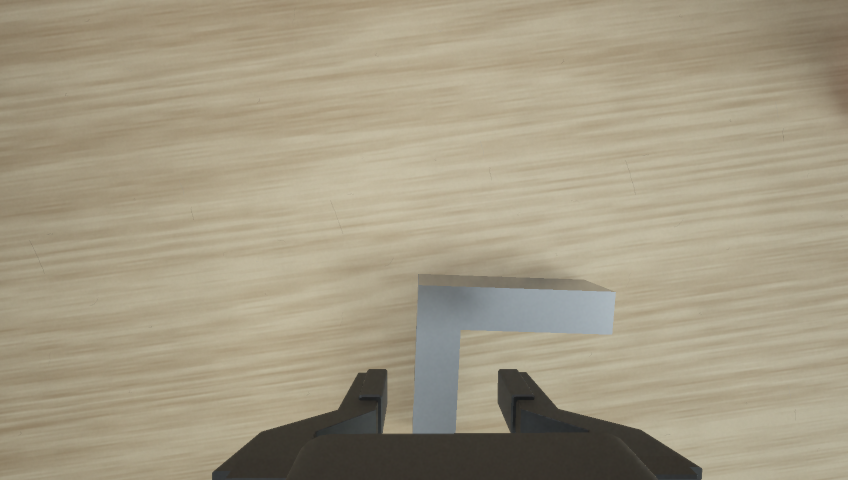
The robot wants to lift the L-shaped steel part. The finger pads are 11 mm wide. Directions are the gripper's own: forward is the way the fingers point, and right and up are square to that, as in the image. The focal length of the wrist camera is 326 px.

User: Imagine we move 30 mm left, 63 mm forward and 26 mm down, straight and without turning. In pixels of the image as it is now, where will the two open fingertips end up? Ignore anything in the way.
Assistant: (344, 372) and (415, 372)

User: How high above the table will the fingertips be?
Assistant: 27 mm

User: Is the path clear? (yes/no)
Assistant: no

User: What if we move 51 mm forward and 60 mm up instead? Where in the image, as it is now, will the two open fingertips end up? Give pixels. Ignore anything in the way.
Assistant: (396, 218) and (475, 219)

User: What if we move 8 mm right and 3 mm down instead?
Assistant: (409, 394) and (518, 393)

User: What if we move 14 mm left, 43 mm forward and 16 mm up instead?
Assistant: (367, 308) and (449, 308)

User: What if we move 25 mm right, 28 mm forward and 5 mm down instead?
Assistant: (448, 364) and (536, 364)
